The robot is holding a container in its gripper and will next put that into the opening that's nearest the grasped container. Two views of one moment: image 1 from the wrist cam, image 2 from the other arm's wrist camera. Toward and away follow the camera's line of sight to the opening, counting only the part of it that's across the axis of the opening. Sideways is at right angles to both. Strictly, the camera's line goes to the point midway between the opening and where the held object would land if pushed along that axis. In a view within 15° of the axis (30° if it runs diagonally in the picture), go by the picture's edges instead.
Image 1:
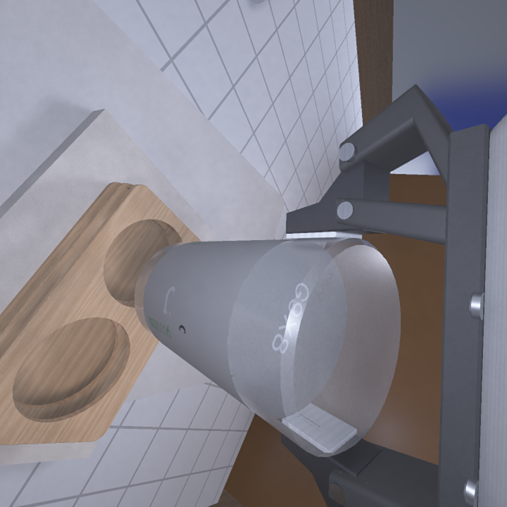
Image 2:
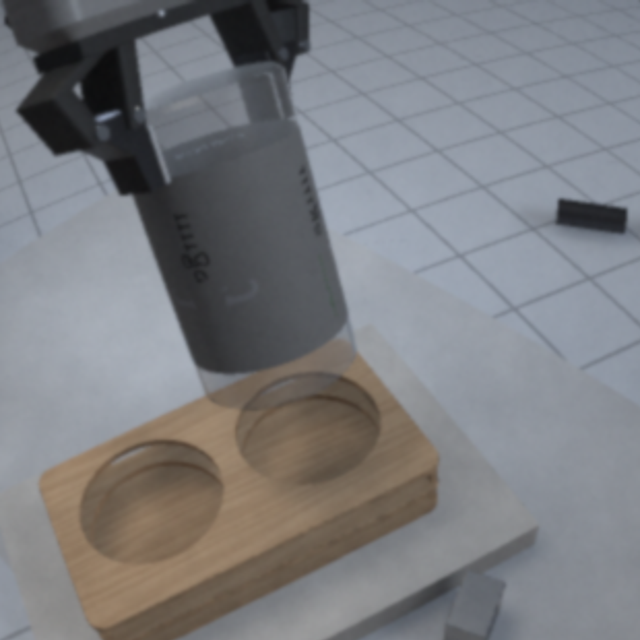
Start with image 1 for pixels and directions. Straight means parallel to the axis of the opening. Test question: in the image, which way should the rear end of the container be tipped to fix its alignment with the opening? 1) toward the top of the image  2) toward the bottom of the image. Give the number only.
2
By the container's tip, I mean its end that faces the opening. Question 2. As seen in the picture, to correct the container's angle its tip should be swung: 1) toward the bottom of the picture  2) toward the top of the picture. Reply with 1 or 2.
2
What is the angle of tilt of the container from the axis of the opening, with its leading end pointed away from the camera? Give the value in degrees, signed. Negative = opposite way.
19
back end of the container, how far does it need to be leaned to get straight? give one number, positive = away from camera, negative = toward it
+19°
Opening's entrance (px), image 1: (149, 264)
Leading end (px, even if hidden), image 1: (186, 291)
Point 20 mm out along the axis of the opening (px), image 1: (168, 270)
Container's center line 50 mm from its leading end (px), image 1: (234, 306)
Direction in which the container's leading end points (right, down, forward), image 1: [-0.64, -0.02, 0.77]
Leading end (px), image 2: (280, 368)
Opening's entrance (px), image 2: (307, 424)
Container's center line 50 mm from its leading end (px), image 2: (243, 250)
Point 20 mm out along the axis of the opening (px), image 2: (302, 393)
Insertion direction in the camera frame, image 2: [0.08, 0.57, 0.82]
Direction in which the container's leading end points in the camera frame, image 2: [0.23, 0.77, 0.60]
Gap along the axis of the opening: 0.041 m
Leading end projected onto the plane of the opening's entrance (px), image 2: (293, 436)
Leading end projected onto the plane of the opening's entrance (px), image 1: (145, 275)
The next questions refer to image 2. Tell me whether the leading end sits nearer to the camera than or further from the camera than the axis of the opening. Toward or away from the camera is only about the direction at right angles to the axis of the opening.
Nearer
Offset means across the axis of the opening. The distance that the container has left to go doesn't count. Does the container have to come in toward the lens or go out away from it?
out
